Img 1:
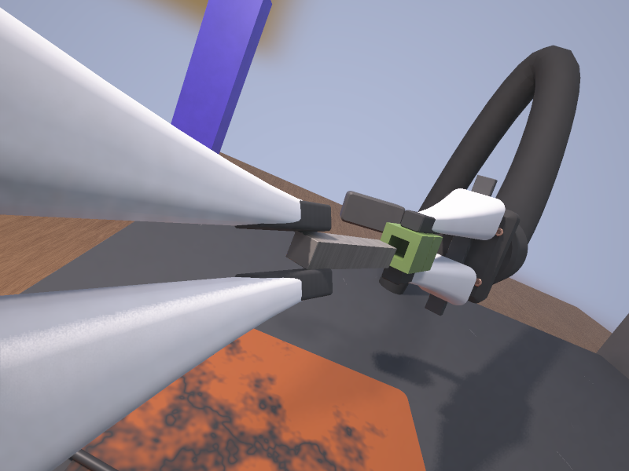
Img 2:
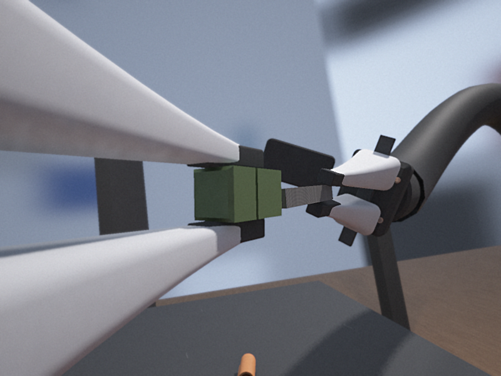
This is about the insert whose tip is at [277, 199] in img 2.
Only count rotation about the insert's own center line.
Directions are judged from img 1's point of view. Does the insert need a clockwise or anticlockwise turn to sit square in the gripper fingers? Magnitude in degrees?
26° anticlockwise
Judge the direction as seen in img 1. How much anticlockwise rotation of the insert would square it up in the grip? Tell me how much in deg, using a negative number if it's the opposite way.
+26
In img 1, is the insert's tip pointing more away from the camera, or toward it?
away
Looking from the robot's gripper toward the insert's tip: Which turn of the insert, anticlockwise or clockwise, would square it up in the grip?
anticlockwise
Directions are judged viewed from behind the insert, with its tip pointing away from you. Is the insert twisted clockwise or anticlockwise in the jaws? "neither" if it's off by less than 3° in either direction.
clockwise
